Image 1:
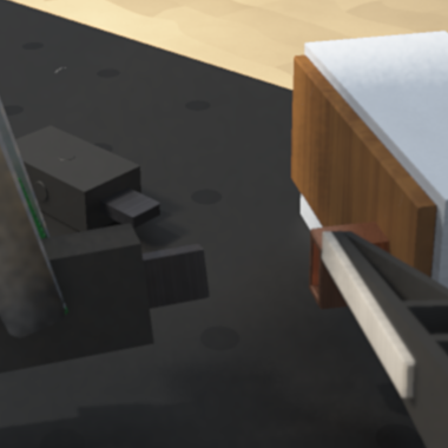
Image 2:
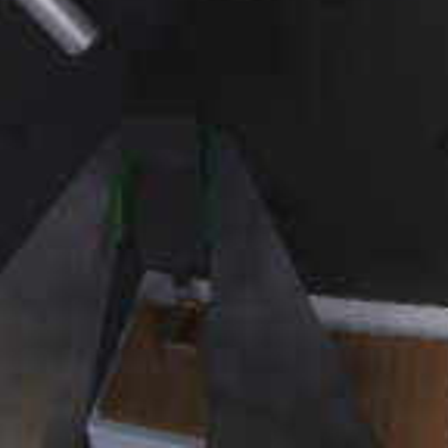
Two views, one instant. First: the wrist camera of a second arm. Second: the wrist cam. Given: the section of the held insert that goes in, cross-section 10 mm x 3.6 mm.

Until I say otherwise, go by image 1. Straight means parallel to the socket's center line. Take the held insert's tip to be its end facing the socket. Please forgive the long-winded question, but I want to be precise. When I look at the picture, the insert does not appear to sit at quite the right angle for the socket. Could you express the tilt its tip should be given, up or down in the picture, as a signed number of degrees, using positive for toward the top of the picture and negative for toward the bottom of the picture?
-3.9°
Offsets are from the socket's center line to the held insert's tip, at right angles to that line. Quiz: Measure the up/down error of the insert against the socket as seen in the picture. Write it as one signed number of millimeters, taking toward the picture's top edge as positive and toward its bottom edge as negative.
+2.1 mm
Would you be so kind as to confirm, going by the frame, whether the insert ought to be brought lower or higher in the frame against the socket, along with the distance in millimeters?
Lower, 2.1 mm
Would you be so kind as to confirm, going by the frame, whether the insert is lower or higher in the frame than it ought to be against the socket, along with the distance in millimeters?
Higher, 2.1 mm
